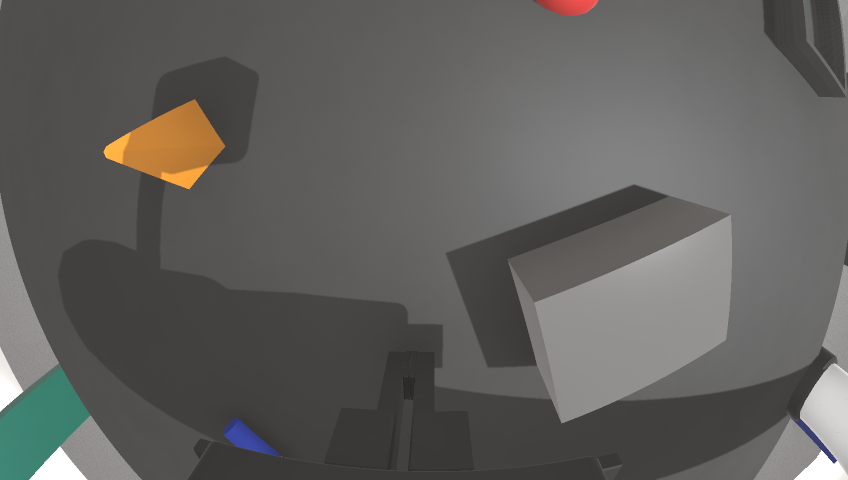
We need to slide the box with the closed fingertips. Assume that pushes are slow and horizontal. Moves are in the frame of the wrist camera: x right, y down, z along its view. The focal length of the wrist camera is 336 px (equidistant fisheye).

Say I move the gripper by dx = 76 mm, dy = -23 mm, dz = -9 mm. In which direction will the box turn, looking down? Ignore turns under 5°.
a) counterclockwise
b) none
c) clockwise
b
